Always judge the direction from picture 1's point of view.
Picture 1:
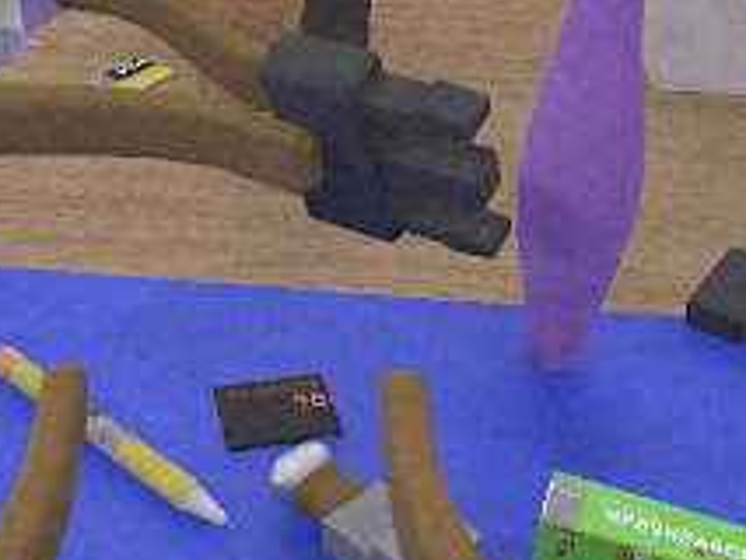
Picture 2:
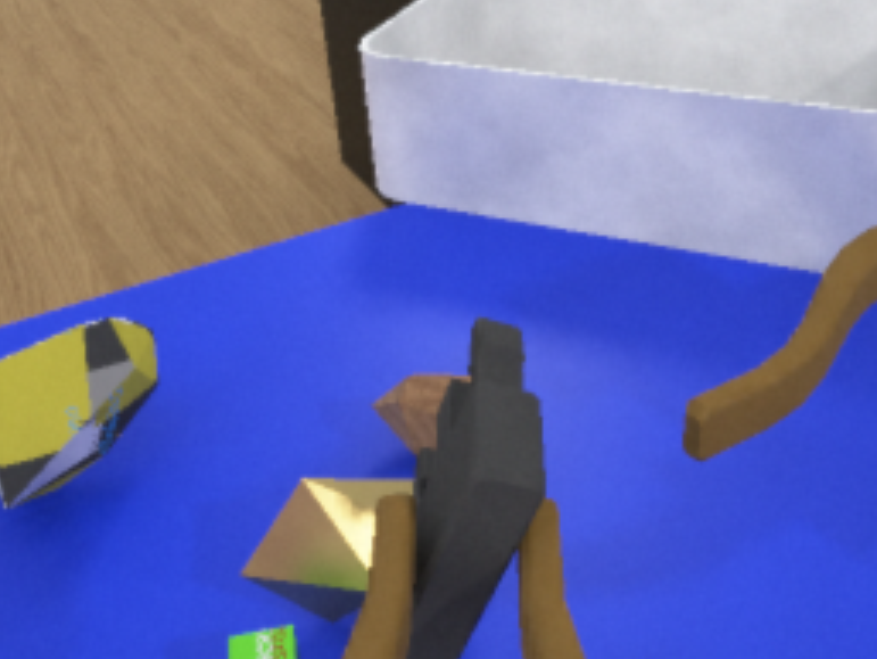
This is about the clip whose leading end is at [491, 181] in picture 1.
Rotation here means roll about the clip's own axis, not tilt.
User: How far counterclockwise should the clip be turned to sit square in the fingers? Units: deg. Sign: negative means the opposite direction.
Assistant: -18
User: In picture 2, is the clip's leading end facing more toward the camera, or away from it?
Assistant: away
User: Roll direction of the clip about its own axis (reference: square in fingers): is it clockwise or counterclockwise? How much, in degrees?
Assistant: counterclockwise, 18 degrees
